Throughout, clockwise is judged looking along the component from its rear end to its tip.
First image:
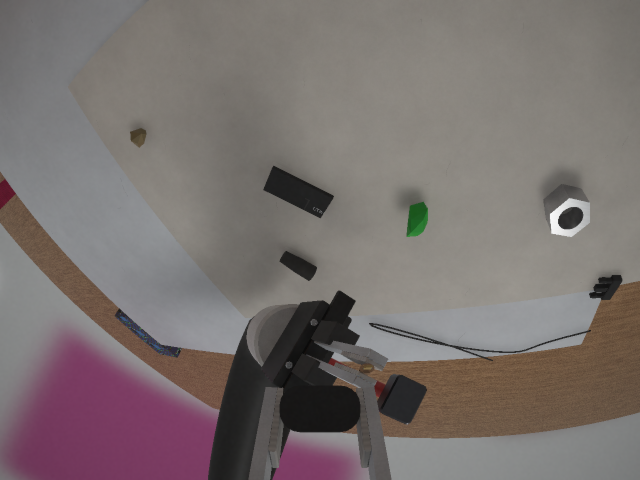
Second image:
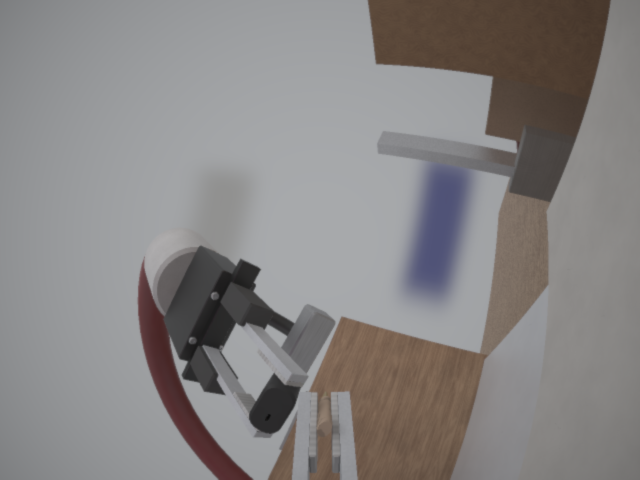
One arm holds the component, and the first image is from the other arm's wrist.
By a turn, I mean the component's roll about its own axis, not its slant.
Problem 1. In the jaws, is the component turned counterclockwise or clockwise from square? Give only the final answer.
Clockwise
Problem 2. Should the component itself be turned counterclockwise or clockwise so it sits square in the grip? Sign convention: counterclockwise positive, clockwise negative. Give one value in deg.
29
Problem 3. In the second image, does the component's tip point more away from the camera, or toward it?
Away
